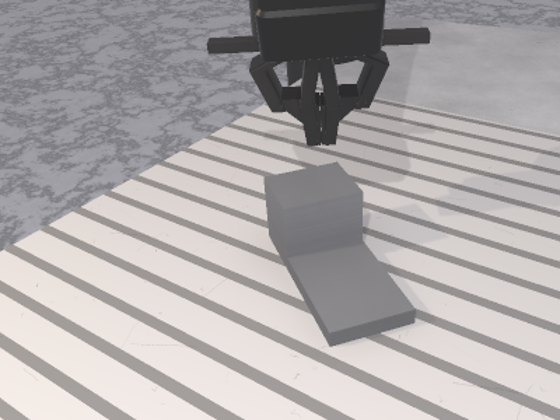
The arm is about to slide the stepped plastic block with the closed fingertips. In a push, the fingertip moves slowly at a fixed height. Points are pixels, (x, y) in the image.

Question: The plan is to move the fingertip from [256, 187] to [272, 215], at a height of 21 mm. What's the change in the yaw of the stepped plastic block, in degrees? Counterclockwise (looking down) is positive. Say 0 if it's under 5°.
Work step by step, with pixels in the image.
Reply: In the image, it goes mostly down.
The center of mass is at [322, 234]. Projected to the push's height, it's at [322, 228].
The push's line passes left of the center of mass.
Pushing down, left of the center of mass, turns it counterclockwise.
Answer: 6
